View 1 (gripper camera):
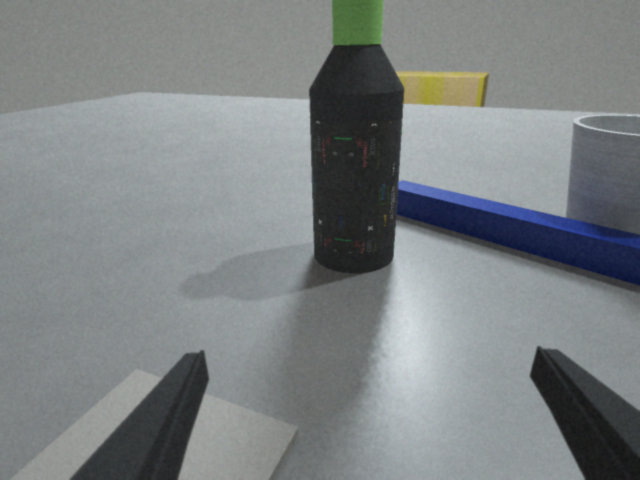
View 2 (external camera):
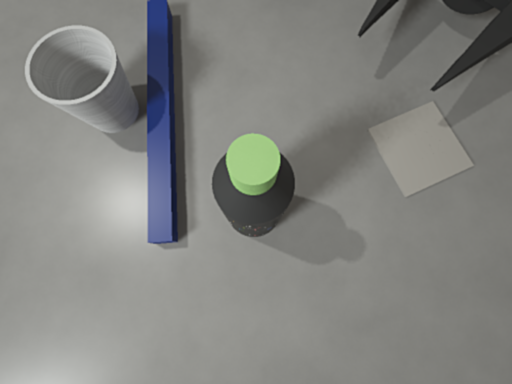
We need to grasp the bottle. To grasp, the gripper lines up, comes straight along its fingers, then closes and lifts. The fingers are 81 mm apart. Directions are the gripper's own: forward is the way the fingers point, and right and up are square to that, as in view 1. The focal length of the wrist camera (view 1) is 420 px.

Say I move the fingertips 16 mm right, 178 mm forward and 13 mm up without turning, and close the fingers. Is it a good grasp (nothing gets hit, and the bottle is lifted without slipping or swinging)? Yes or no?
Yes

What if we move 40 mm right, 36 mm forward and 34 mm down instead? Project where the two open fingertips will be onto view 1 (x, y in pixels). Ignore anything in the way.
(356, 364) and (581, 362)

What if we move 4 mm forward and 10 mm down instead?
(216, 382) and (517, 379)

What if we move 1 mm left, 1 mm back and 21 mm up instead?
(190, 297) and (551, 292)

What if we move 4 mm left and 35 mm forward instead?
(221, 288) and (471, 285)

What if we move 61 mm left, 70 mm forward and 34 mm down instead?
(120, 312) and (304, 310)

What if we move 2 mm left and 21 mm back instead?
(173, 435) and (569, 431)

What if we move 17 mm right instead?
(275, 363) and (602, 360)

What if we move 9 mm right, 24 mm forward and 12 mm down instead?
(261, 339) and (521, 336)
